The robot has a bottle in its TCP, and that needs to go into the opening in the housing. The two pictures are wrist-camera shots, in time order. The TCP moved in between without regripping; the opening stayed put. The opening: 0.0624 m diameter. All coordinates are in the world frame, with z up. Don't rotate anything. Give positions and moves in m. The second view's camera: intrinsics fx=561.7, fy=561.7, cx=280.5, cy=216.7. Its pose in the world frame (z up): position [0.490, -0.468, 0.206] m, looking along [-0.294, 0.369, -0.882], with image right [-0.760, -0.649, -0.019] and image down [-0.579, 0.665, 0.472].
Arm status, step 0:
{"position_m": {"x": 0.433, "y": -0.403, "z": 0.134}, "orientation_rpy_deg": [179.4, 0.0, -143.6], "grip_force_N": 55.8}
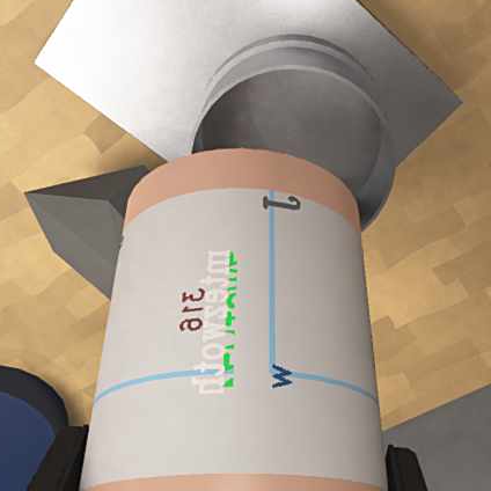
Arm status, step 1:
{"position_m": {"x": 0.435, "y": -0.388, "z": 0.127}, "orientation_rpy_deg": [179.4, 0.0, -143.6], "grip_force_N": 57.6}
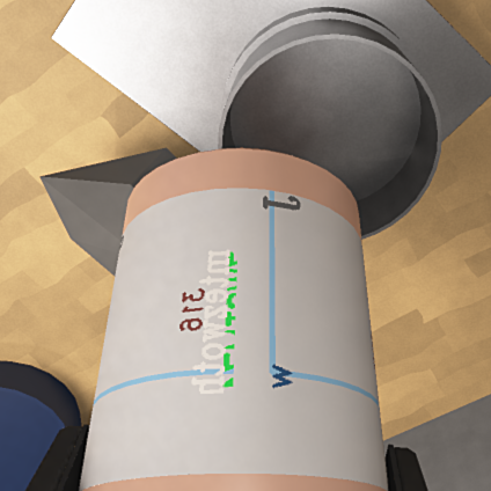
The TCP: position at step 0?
{"x": 0.433, "y": -0.403, "z": 0.134}

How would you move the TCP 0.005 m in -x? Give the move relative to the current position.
{"x": -0.005, "y": 0.000, "z": 0.000}
